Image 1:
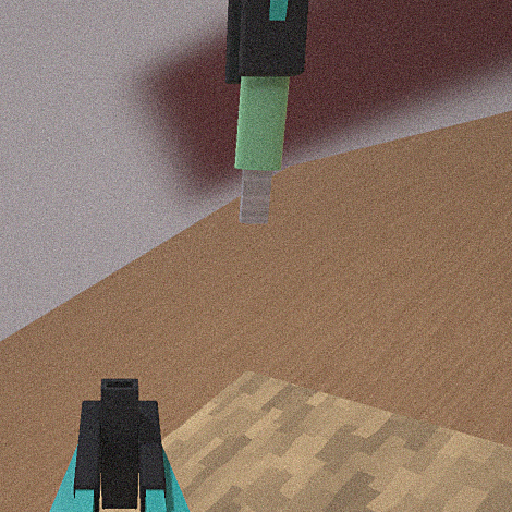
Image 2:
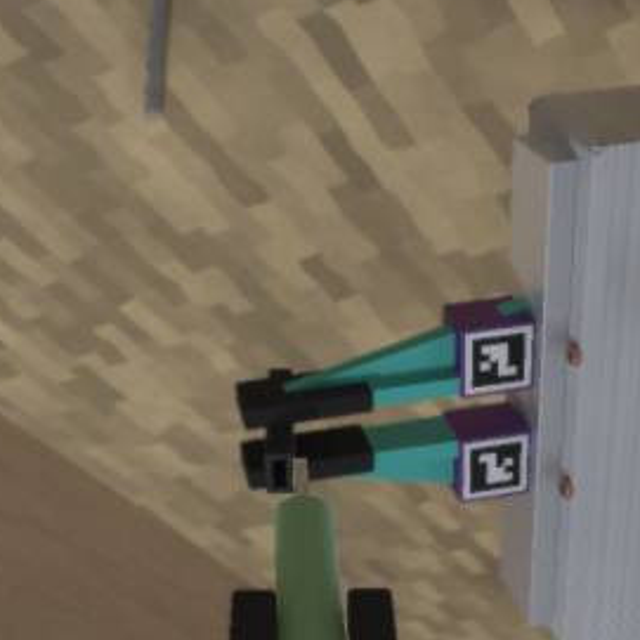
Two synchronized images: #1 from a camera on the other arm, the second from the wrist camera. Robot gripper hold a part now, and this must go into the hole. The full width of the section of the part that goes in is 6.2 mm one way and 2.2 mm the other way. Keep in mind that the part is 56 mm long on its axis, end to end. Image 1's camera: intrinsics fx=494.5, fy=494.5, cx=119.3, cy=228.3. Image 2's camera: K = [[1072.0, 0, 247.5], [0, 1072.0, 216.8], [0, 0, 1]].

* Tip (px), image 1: (253, 222)
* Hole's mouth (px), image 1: (119, 384)
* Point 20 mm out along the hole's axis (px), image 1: (119, 311)
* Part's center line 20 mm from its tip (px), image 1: (260, 136)
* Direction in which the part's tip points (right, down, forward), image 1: [-0.02, 0.98, 0.21]
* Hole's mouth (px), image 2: (279, 474)
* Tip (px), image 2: (300, 474)
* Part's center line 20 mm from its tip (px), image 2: (305, 556)
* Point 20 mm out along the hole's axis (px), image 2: (278, 537)
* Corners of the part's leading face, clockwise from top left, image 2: (292, 457), (306, 457), (307, 490), (293, 490)
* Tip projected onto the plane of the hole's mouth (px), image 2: (298, 340)
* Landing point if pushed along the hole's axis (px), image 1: (244, 394)

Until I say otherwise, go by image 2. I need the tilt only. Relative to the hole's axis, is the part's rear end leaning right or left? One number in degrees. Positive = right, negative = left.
2

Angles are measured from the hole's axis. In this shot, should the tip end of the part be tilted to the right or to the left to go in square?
It should be tilted to the right.

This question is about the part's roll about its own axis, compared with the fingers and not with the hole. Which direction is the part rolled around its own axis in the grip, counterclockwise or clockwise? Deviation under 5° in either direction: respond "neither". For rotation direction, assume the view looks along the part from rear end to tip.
neither

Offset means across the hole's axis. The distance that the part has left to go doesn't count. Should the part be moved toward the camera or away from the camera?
away from the camera

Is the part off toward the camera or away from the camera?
toward the camera

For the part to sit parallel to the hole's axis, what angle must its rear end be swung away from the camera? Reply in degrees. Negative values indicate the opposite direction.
1

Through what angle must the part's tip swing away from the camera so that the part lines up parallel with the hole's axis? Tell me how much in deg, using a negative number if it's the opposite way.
-1

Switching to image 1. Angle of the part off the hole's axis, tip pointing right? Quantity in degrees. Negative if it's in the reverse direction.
-2
